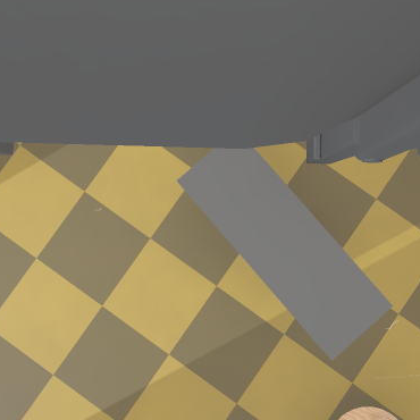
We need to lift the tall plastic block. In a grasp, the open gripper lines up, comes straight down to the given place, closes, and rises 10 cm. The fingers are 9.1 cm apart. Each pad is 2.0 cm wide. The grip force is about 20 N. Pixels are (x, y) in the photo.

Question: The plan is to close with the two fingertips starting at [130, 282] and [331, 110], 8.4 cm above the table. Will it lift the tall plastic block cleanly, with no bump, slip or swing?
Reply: Yes.
